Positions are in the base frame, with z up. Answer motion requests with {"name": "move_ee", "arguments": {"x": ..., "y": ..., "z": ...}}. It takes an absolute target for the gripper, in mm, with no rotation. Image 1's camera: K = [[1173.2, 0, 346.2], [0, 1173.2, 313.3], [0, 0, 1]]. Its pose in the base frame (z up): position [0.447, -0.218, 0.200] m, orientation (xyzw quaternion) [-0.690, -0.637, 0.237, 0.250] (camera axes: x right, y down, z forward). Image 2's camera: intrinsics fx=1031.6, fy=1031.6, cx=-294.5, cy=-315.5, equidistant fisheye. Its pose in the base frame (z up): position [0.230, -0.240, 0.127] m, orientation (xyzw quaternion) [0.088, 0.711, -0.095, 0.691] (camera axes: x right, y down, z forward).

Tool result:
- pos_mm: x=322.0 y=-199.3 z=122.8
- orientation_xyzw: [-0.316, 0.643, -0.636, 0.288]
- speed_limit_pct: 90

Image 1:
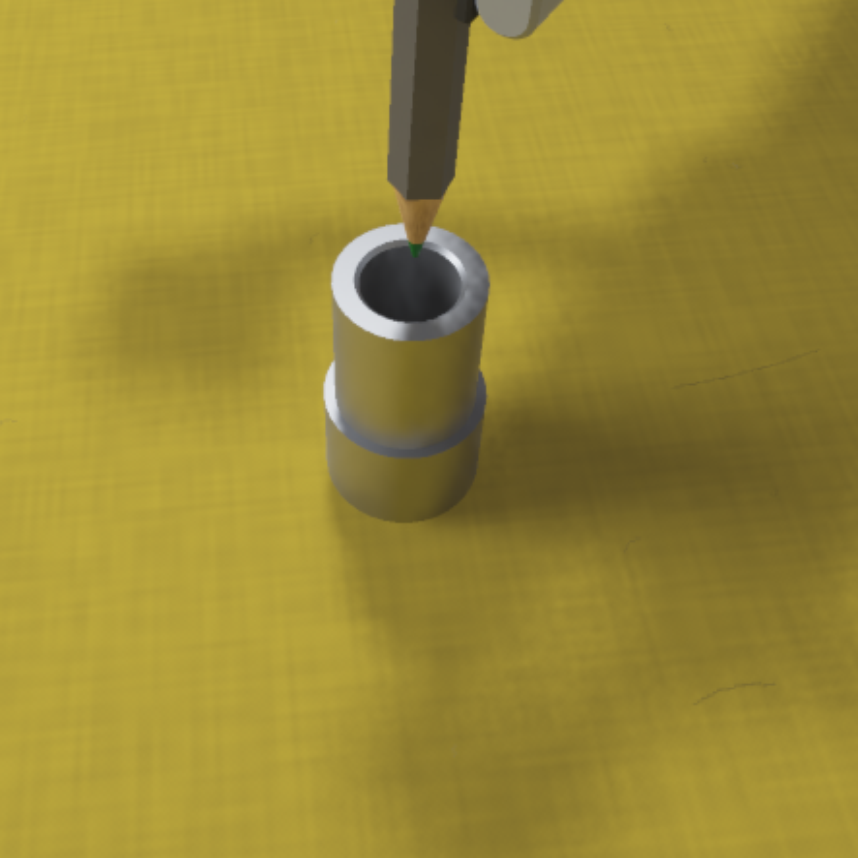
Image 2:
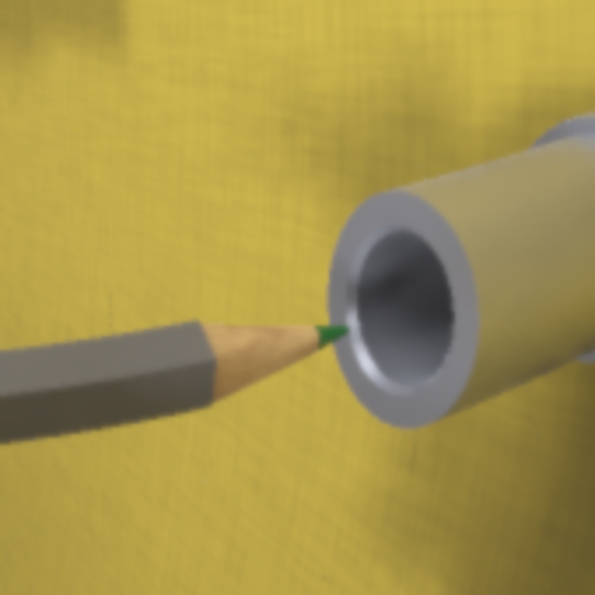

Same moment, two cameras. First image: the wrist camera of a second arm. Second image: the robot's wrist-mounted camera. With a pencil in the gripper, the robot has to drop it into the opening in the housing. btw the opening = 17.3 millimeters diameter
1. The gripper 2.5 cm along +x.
{"name": "move_ee", "arguments": {"x": 347.0, "y": -199.3, "z": 122.8}}

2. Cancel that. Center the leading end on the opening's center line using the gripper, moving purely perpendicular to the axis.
{"name": "move_ee", "arguments": {"x": 321.6, "y": -199.9, "z": 122.8}}
